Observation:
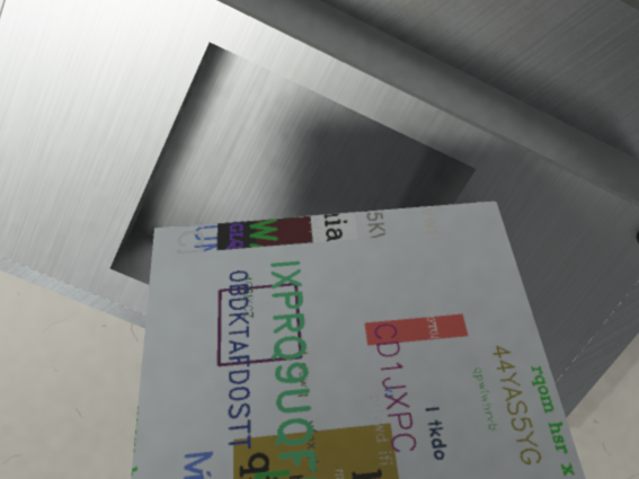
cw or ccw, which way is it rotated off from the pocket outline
ccw

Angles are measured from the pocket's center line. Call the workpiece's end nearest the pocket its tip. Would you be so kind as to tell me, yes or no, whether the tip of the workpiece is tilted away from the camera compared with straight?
No

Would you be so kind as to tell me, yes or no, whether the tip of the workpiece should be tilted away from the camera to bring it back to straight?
Yes

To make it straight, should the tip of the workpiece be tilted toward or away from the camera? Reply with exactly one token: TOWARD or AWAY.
AWAY

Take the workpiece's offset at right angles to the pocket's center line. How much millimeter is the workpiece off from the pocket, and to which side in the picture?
12 mm to the right

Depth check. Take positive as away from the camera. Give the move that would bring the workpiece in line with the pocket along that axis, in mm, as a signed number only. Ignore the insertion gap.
-6

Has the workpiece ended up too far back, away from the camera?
Yes

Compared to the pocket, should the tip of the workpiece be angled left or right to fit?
Right.

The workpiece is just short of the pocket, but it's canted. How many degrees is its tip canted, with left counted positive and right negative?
+11°

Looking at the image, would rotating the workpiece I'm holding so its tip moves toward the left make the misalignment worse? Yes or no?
Yes
